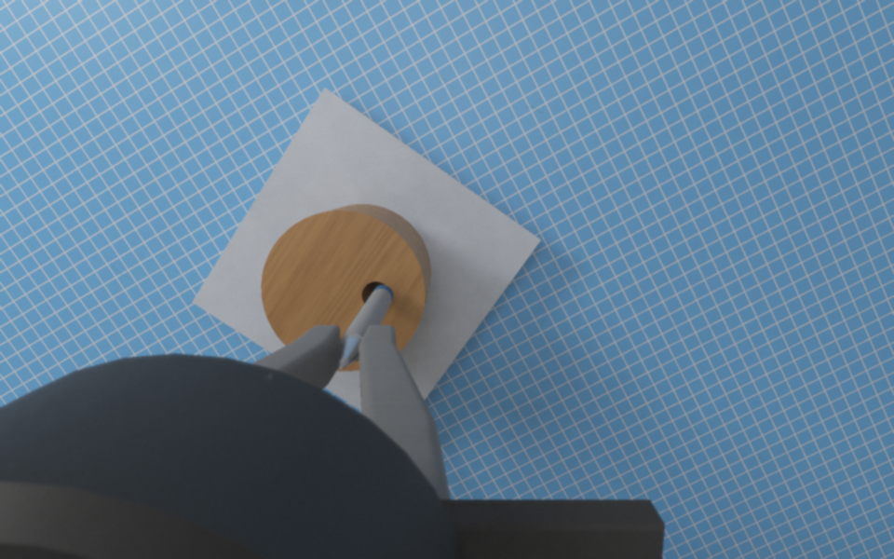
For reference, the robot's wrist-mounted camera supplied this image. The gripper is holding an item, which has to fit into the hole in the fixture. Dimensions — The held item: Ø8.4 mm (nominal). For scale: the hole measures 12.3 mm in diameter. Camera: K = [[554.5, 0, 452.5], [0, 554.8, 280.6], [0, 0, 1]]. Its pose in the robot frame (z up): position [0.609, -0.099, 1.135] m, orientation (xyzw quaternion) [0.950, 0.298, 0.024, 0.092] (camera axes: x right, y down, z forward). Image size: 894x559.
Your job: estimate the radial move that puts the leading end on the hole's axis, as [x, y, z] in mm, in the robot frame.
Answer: [-2.2, -3.4, 0.0]
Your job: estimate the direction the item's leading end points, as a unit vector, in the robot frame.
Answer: [-0.01, -0.01, -1.00]
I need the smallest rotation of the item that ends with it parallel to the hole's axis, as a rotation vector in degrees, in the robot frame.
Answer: [0, 0, 0]
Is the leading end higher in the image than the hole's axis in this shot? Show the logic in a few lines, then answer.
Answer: Leading end at (383, 294), hole at (376, 295)
Gap along the axis ≈ 4.2 mm
Pushed straight in, it lands at (385, 292)
Its miss has a component of 3.5 px toward the top of the picture
Scale that way ≈ 2.31 px/mm
Offset = 3.5 / 2.31 = 1.5 mm
So: yes
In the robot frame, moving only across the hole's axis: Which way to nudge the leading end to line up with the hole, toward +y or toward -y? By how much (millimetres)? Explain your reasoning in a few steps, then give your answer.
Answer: Move to the right ≈ -3.8 mm, along [0.82, 0.57, 0.00]
Move toward the bottom of the picture ≈ 1.5 mm, along [0.57, -0.82, 0.00]
y: -3.8 × 0.57 + 1.5 × -0.82 = -3.4 mm
So: 3.4 mm -y
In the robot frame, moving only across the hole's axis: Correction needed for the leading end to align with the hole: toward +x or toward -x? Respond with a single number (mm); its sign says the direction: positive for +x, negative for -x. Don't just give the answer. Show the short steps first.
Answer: Move to the right ≈ -3.8 mm, along [0.82, 0.57, 0.00]
Move toward the bottom of the picture ≈ 1.5 mm, along [0.57, -0.82, 0.00]
x: -3.8 × 0.82 + 1.5 × 0.57 = -2.3 mm
So: -2.3
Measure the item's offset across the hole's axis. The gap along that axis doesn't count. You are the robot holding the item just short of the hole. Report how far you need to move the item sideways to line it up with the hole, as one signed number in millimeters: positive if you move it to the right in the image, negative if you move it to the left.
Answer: -3.8 mm
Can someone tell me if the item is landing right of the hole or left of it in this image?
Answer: It's landing right of it.
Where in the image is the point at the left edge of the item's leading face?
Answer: (376, 294)
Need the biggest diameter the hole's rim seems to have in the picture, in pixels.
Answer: 29
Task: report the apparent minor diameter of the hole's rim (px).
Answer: 28
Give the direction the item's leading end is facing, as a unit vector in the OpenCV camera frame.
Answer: [0.00, -0.19, 0.98]
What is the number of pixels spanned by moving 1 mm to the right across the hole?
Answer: 2.4
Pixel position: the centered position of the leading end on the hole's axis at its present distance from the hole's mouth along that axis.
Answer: (374, 297)
